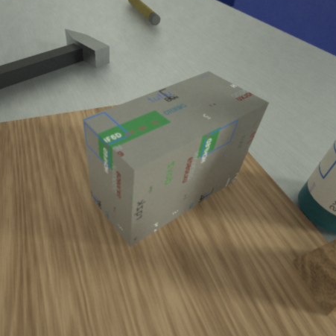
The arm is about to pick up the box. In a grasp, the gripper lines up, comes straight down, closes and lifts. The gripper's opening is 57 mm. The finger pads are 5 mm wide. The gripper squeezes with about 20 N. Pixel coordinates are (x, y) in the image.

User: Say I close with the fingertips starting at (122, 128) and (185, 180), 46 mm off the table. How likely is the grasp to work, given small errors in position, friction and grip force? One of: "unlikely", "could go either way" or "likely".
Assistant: likely
